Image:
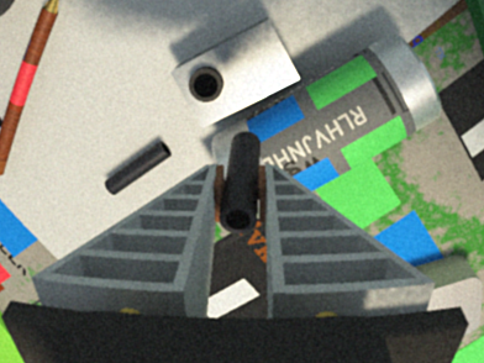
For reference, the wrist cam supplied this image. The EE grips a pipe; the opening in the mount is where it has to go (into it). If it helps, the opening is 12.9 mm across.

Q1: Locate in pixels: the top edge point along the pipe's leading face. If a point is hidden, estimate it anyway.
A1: (245, 131)

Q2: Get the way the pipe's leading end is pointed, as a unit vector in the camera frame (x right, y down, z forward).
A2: [0.03, -0.39, 0.92]

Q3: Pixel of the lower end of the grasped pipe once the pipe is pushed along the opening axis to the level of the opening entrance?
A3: (248, 106)

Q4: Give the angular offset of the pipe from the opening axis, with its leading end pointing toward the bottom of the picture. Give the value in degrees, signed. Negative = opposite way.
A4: -9

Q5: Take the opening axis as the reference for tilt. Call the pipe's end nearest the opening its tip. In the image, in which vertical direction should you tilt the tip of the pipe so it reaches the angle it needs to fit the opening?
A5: Down

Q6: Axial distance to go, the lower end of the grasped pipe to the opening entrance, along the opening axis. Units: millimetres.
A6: Unclear from nearly end-on: roughly 49 to 73 mm. A look from the side would help.

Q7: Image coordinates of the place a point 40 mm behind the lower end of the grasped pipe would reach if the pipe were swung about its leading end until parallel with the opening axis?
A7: (243, 188)

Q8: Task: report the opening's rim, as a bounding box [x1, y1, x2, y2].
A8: [193, 73, 218, 97]

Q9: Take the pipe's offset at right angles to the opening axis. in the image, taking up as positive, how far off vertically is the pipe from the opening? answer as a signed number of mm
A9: -10.7 mm

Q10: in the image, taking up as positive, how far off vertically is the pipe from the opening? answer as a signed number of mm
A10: -10.7 mm

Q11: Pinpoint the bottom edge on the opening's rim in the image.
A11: (205, 97)

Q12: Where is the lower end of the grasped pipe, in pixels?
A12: (246, 144)

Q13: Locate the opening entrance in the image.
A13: (205, 85)

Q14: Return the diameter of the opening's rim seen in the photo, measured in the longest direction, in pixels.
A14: 25 px

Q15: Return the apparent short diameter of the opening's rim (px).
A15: 24 px

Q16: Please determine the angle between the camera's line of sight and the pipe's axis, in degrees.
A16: 28 degrees

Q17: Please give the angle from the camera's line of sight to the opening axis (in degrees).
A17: 13 degrees
